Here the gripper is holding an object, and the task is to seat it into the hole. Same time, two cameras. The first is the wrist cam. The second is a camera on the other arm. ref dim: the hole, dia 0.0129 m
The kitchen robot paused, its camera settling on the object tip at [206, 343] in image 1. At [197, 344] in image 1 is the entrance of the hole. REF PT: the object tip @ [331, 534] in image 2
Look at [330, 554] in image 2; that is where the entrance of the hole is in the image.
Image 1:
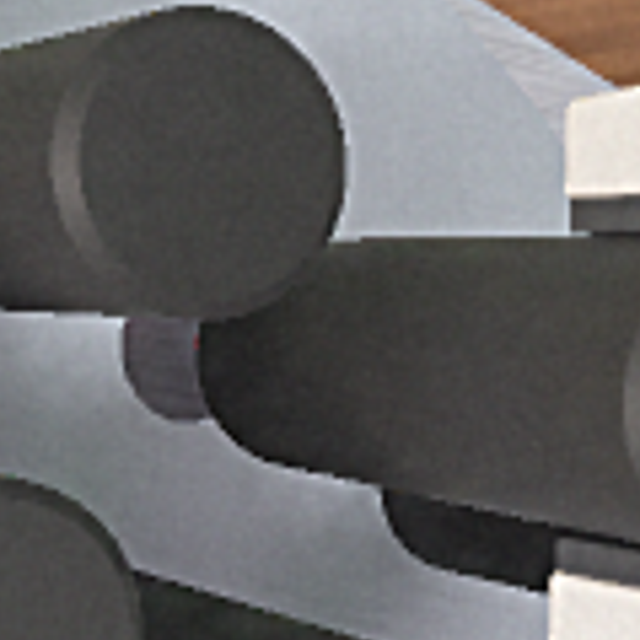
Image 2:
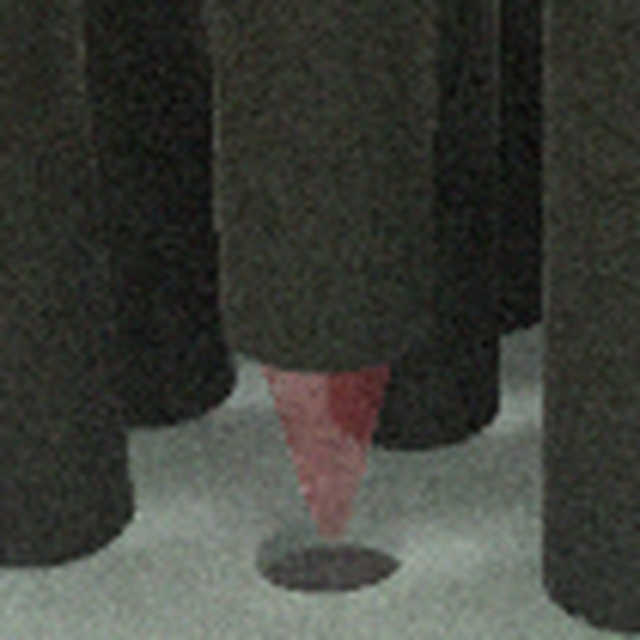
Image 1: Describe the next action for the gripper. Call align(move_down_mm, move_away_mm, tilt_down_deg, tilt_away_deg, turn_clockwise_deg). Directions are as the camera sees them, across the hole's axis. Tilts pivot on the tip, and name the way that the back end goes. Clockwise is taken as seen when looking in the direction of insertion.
align(0.1, 0.1, -1, 2, 0)
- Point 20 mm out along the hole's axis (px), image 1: [308, 352]
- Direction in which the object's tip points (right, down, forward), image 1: [-0.53, -0.01, 0.85]
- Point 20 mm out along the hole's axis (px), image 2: [317, 340]
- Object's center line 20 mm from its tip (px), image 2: [326, 315]
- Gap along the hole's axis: 2.1 mm
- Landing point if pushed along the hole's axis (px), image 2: [332, 555]
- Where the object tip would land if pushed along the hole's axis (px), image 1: [196, 342]
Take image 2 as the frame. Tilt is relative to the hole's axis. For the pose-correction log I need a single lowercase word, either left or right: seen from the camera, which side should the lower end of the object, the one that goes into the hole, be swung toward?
right
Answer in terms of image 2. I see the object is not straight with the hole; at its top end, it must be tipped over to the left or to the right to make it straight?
It must be tipped to the left.
